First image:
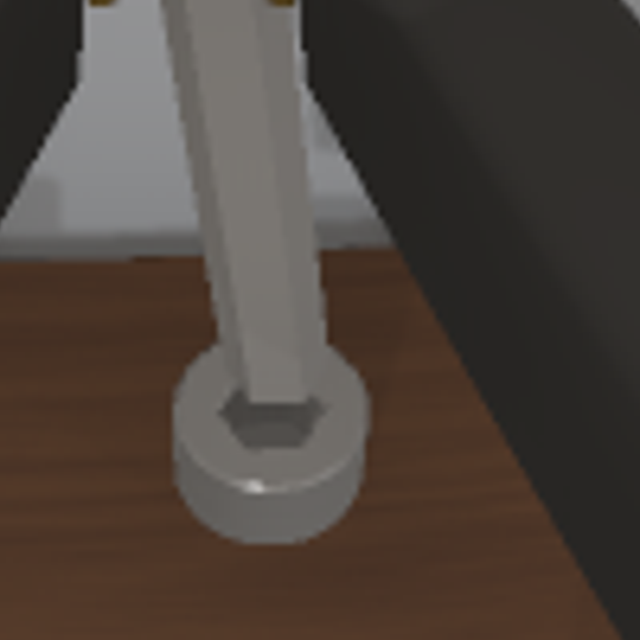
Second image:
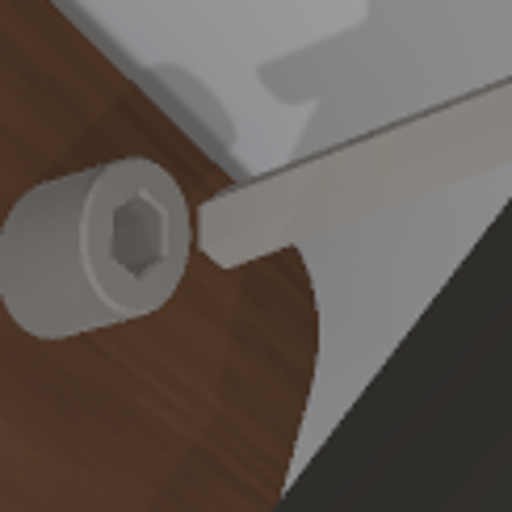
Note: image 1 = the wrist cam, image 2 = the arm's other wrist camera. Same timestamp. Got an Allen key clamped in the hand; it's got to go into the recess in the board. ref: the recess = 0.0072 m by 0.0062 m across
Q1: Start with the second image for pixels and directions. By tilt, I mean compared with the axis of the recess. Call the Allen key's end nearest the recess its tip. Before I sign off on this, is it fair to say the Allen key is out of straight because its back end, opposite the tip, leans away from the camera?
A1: No
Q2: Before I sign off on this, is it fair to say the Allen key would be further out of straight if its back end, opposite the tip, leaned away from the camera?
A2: No
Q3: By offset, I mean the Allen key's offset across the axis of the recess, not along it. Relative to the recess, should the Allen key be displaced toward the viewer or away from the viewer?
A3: Away from the viewer
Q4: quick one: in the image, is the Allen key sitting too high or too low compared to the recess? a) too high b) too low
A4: b
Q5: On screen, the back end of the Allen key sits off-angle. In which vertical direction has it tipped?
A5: Up
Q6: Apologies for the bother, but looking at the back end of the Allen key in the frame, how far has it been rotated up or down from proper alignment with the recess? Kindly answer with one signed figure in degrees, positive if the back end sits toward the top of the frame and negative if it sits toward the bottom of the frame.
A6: +4.0°
